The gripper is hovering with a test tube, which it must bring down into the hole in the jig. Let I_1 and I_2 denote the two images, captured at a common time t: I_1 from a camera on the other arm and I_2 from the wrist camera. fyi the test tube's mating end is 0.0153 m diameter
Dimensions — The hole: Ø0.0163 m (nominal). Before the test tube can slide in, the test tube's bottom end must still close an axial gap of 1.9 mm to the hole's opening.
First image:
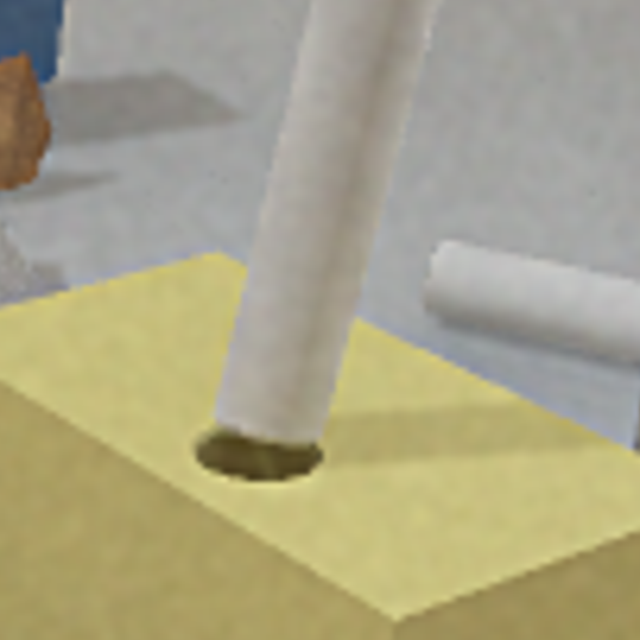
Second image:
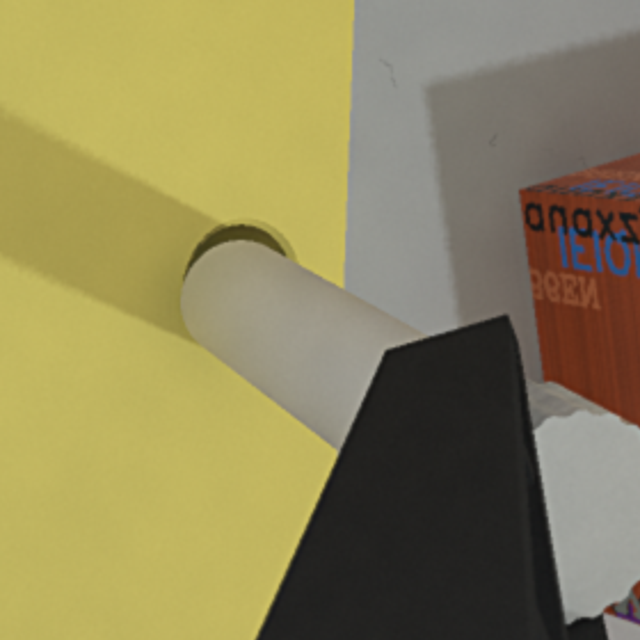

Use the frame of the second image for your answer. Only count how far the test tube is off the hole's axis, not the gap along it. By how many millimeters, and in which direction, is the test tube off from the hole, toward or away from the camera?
2 mm toward the camera
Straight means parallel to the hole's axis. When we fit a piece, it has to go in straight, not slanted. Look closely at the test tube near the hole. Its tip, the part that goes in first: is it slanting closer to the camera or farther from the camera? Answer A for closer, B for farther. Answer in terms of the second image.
B
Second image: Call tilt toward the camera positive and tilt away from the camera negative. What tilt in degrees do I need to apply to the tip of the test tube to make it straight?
+13°
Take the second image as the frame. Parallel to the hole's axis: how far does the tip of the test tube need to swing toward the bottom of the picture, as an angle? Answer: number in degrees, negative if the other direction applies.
8
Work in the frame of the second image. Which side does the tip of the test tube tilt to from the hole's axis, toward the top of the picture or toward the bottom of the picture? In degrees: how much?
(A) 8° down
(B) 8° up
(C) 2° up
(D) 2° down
B
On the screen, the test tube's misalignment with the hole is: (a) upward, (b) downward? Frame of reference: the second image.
(b) downward
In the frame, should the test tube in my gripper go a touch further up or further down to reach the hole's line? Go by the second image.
up
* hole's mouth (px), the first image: x=256, y=451
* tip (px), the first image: x=265, y=431
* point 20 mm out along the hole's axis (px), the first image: x=274, y=310
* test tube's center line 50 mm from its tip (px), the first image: x=365, y=40
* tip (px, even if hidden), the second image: x=236, y=297
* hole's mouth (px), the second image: x=243, y=288
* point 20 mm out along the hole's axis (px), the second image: x=331, y=305
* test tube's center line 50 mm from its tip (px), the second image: x=379, y=391
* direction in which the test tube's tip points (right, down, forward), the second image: [-0.41, -0.27, 0.87]
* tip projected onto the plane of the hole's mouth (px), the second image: x=228, y=296
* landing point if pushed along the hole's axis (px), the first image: x=263, y=445
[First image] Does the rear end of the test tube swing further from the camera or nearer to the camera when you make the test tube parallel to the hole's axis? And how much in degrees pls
nearer, 14°
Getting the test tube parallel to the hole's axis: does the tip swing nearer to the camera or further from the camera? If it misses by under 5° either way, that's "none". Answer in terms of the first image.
further
